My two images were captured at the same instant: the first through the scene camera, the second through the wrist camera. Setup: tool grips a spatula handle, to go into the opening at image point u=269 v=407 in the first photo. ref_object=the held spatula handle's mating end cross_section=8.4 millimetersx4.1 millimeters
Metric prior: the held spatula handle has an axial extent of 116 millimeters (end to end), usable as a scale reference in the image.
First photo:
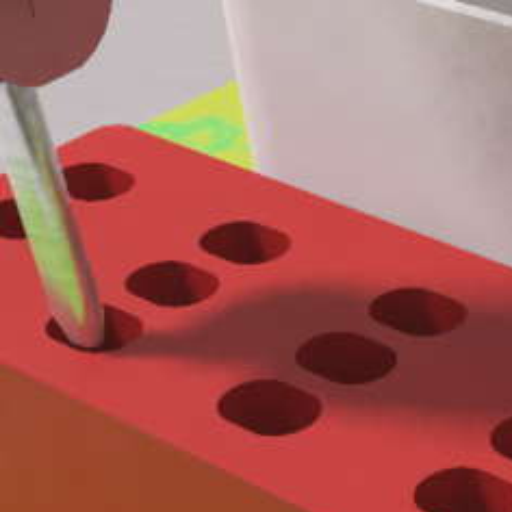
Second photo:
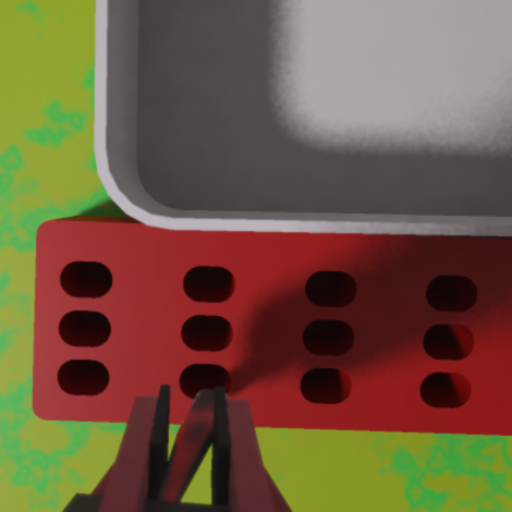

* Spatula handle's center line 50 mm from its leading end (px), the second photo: (187,453)
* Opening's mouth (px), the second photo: (325,386)
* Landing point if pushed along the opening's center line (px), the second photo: (213,393)
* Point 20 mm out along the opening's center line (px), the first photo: (240,267)
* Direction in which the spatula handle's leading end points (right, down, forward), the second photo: [0.10, -0.02, 0.99]

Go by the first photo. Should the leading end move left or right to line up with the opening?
Right

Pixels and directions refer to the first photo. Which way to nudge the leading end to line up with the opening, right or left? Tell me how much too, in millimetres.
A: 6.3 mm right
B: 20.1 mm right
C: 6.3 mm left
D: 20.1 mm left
B
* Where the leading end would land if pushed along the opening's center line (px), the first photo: (87,343)

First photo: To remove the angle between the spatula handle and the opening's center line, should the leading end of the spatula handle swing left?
Yes

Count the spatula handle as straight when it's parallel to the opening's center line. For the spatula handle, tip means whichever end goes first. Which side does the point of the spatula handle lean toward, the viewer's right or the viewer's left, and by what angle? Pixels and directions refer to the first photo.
The viewer's right, 2.1°
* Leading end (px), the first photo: (86,340)

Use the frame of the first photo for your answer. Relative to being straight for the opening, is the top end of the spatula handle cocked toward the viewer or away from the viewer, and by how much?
Away from the viewer, 7.2°

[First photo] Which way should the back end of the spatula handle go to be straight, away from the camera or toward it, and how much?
Toward the camera, 7.2 degrees.
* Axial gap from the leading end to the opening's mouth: 0.5 mm
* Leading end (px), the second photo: (213,393)

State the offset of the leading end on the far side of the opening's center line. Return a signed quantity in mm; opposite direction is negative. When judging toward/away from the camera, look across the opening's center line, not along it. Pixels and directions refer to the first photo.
23.8

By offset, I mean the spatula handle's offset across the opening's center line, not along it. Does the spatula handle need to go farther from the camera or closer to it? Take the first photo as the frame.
Closer to the camera, by 23.8 mm.
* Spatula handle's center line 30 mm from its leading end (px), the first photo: (18,122)
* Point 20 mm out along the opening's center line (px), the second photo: (340,408)
